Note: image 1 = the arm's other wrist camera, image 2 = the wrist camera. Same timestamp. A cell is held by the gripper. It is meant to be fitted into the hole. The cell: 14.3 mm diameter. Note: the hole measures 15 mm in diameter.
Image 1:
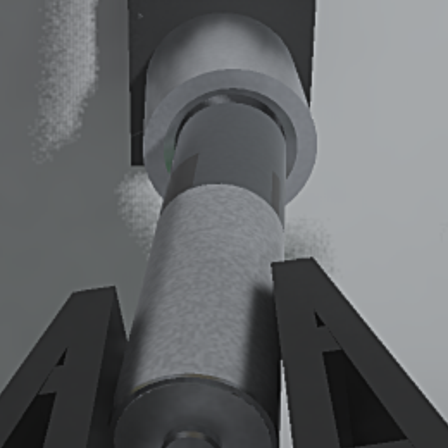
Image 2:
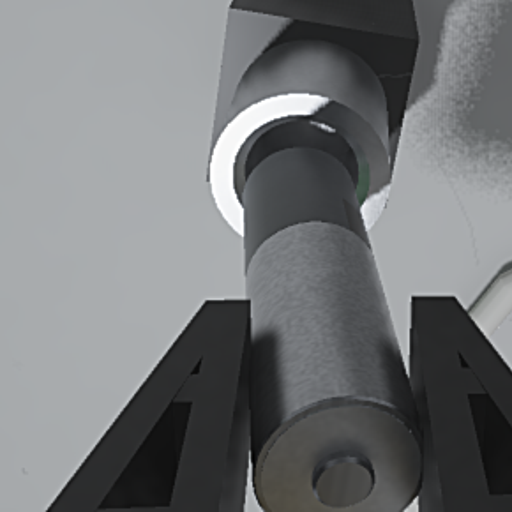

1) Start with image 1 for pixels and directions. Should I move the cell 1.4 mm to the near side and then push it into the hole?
No. That move goes the wrong way. Tilt the cell's rear end 8° right, pivoting on its leading end. Shift the cell 1.4 mm to the far side. Then slide it straight in.
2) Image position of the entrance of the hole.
(231, 149)
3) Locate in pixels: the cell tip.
(231, 150)
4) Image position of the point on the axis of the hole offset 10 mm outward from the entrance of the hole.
(236, 186)
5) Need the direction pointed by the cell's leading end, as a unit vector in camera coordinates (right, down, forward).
[0.02, -0.40, 0.92]
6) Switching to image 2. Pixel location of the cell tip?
(299, 197)
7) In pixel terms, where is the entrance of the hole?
(301, 178)
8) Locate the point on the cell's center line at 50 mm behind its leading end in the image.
(342, 473)
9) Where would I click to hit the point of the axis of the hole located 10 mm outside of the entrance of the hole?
(296, 214)
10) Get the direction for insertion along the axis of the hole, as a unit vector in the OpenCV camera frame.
[-0.04, -0.35, 0.94]
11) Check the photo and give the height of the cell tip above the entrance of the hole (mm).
2.9 mm
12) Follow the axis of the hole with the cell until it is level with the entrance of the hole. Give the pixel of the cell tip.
(300, 187)
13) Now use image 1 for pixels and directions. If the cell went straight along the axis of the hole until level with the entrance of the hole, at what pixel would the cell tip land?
(230, 140)
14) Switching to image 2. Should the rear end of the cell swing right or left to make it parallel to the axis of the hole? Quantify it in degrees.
Left, 7°
